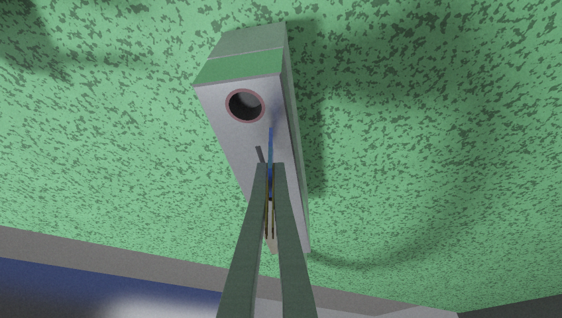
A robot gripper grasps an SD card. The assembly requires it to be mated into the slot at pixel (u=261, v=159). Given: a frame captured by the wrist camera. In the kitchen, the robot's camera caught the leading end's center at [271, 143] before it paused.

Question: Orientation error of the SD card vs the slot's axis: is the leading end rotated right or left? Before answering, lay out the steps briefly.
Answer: Leading end at [271, 143]
30 mm back along its center line: [270, 181]
If it were straight, that would be at [267, 181]
The difference has a component of 2.7 px right
At about 1.92 px/mm, that's 2.7 / 1.92 = 1.4 mm
Its rear end leans asin(1.4 / 30) = 3° that way, so its leading end points left
Final answer: Left
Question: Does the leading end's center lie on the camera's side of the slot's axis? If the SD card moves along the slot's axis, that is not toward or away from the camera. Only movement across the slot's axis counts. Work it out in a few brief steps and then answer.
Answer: Leading end at [271, 143], slot at [261, 159]
Gap along the axis ≈ 7.6 mm
Pushed straight in, it lands at [272, 135]
Its miss has a component of 25.0 px towards the camera
Scale that way ≈ 1.09 px/mm
Offset = 25.0 / 1.09 = 22.9 mm
Final answer: Yes
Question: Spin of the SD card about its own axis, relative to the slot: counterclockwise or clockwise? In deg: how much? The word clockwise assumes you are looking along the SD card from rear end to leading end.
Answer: Clockwise, 10°
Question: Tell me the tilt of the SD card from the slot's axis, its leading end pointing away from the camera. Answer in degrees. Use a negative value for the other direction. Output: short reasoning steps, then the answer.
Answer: If it were straight, the SD card would be seen about 42° from end-on
It's seen about 41° from end-on
Its rear end leans 42 - 41 = 1° towards the camera, so its leading end points away from the camera
Final answer: 1
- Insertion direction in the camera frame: [0.03, -0.71, 0.70]
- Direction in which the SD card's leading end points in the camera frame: [-0.02, -0.71, 0.71]
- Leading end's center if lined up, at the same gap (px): [260, 167]
